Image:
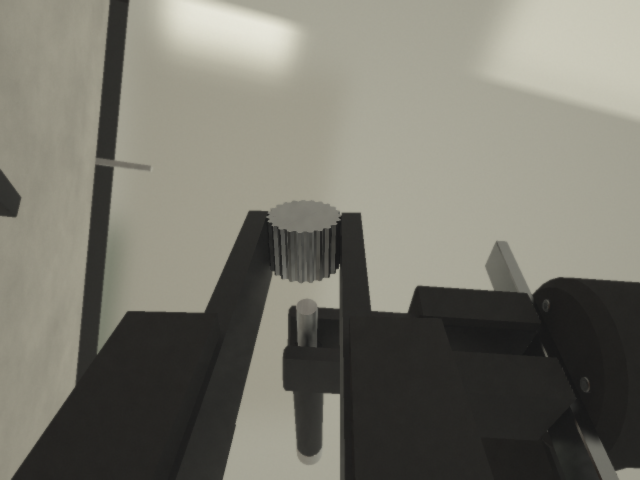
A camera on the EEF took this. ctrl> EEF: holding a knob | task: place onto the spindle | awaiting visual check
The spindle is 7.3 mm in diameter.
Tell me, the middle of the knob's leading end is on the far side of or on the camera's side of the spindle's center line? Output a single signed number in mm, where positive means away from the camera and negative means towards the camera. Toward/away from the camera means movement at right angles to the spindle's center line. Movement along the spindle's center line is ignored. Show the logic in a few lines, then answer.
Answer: Leading end at [304, 262], spindle at [306, 306]
Gap along the axis ≈ 24.1 mm
Pushed straight on, it lands at [305, 315]
Its miss has a component of 8.5 px towards the camera
Scale that way ≈ 2.29 px/mm
Offset = 8.5 / 2.29 = 3.7 mm
Answer: -3.7

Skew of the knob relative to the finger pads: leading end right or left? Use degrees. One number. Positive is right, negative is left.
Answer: 0

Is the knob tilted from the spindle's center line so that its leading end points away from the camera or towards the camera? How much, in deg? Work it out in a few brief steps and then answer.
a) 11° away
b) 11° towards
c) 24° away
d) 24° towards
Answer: If it were straight, the knob would be seen about 47° from end-on
It's seen about 58° from end-on
Its tail end leans 58 - 47 = 11° away from the camera, so its leading end points towards the camera
Answer: b
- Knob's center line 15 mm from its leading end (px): [304, 217]
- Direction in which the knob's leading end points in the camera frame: [-0.01, 0.86, 0.50]
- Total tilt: 11°
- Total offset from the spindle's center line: 3.7 mm
